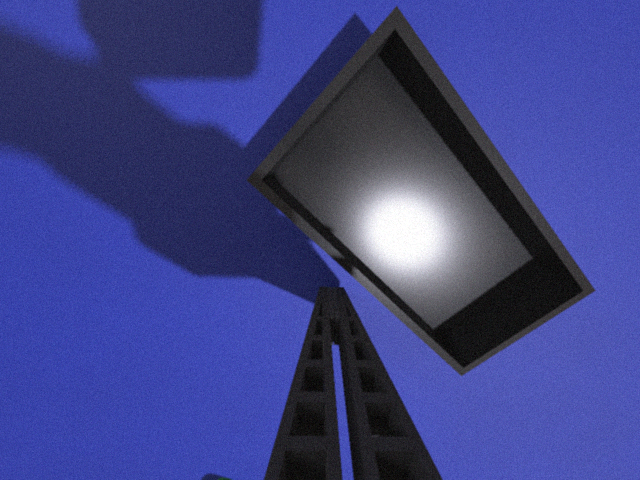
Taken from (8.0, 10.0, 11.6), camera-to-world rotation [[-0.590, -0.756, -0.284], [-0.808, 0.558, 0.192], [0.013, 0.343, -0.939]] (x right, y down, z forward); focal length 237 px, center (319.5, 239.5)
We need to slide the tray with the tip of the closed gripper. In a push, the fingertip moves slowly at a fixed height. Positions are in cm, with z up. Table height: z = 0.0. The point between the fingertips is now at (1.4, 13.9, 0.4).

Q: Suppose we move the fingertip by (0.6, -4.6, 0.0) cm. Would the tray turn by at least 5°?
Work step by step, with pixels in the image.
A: The push goes from (330, 299) to (398, 244).
In the image, it goes mostly right.
The center of mass is at (421, 228).
The push's line passes through the center of mass.
Pushing right, through the center of mass, slides it with almost no turn.
Answer: No

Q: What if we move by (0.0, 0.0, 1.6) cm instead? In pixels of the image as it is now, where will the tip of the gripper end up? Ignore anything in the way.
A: (332, 318)

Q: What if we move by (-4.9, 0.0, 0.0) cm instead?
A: (377, 354)

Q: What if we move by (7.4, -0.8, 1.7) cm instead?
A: (241, 183)

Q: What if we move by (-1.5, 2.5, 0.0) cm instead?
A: (311, 338)
